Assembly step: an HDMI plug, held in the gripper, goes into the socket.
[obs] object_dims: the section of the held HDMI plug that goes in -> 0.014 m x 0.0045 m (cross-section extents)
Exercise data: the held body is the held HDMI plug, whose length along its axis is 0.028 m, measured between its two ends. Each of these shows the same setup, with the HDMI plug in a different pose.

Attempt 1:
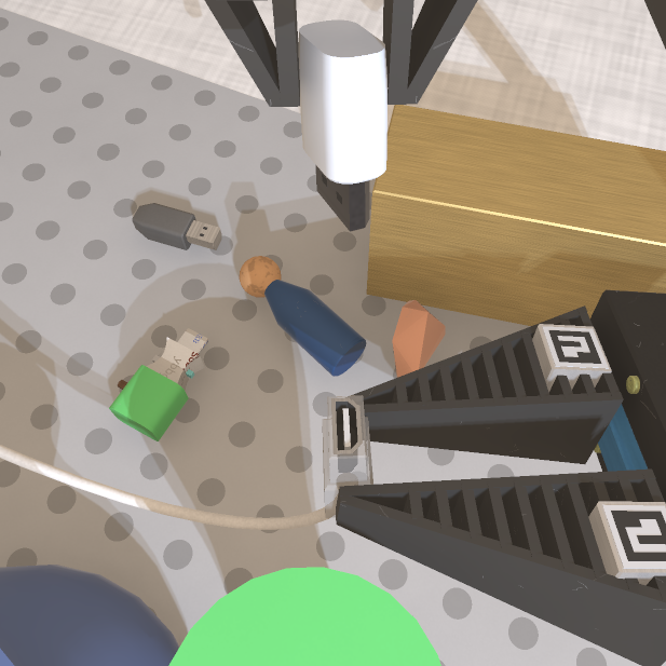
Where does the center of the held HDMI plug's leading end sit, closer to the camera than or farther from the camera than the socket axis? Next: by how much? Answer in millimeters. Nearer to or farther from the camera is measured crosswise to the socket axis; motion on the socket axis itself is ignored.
closer, 4.9 mm
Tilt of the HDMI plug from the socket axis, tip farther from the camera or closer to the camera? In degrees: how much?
closer, 4°
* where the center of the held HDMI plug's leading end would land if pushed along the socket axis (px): [347, 442]

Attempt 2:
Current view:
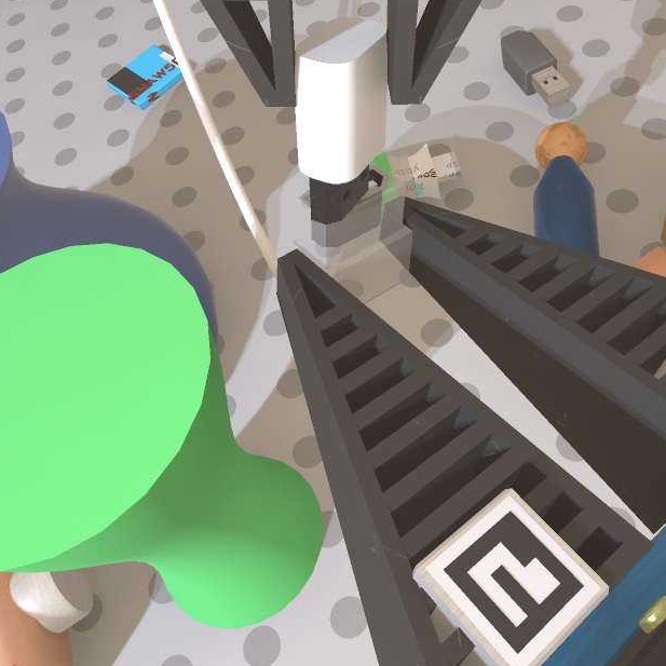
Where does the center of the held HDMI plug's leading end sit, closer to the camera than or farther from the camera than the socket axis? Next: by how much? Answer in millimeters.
closer, 5.4 mm
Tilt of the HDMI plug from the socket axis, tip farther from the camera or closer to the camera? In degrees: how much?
closer, 1°
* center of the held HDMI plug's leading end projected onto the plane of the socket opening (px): [343, 208]

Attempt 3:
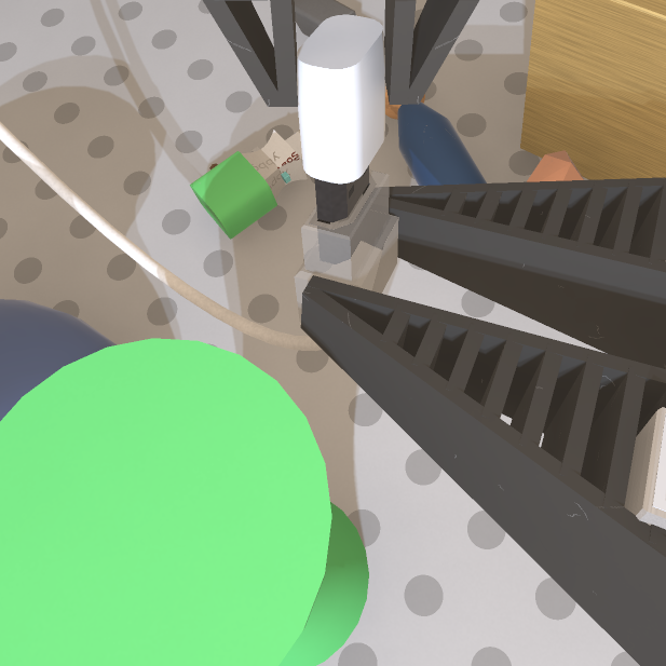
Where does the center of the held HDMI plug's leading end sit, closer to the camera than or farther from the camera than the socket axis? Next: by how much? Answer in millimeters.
0.0 mm
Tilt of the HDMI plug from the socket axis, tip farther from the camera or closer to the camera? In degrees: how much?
0°
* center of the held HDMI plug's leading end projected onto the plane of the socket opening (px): [346, 198]

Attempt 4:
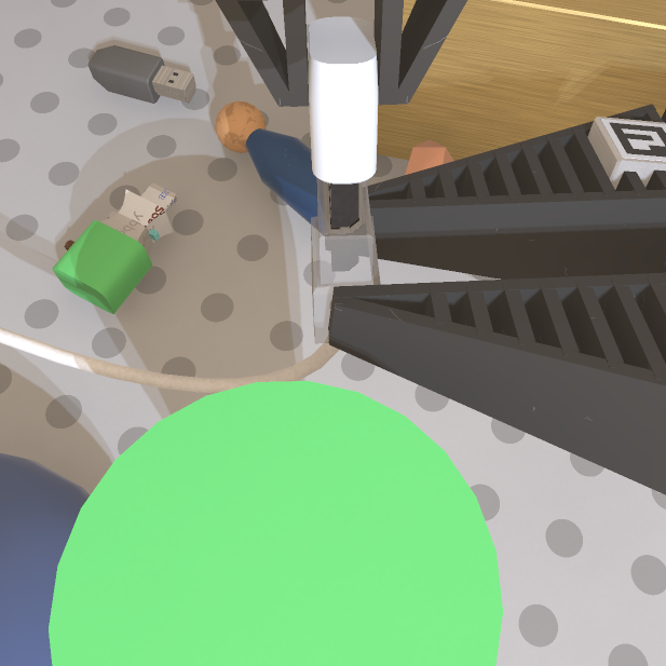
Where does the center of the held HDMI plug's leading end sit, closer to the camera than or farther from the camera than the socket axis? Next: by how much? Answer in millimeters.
0.0 mm
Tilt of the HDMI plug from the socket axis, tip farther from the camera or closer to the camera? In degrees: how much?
0°
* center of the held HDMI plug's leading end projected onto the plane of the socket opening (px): [343, 203]

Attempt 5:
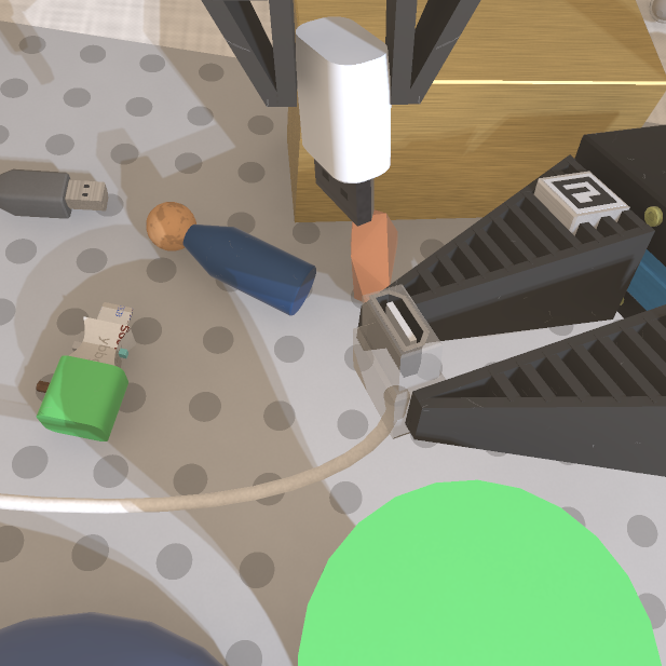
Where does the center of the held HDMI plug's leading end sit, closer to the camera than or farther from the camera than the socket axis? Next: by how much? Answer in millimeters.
farther, 1.6 mm
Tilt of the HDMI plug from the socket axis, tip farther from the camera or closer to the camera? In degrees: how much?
farther, 1°
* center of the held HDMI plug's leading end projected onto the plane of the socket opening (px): [349, 311]
